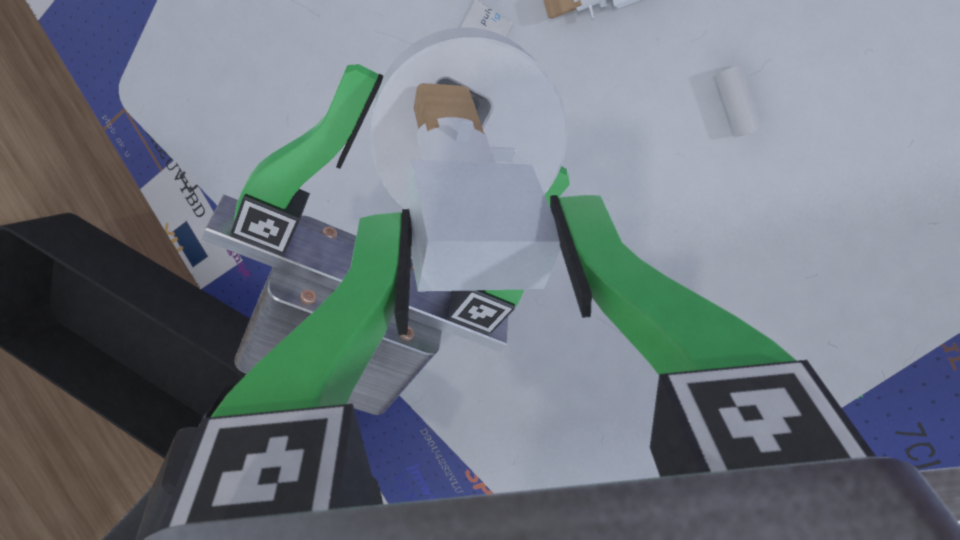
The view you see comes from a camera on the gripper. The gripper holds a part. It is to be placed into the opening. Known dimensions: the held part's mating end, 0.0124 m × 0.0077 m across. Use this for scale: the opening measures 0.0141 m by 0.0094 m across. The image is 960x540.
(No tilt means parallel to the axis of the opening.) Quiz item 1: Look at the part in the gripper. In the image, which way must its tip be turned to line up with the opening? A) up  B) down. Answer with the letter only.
B
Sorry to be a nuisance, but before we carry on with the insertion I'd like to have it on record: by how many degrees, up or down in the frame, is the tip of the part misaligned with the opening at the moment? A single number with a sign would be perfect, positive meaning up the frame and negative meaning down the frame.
+19°
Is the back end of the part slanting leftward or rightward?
It slants rightward.
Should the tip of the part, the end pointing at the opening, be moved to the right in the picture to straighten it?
Yes
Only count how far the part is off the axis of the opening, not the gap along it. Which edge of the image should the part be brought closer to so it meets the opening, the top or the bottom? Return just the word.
bottom
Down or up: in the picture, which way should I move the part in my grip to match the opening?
down
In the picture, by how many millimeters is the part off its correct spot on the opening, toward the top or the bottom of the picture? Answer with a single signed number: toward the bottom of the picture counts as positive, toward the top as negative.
-2.7 mm
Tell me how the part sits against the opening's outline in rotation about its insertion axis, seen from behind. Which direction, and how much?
Counterclockwise, 19 degrees
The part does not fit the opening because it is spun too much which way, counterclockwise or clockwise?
counterclockwise
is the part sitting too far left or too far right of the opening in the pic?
too far left
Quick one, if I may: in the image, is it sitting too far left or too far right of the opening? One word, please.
left
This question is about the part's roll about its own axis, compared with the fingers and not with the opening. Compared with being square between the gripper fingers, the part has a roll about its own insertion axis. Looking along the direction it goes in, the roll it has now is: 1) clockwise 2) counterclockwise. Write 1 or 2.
1
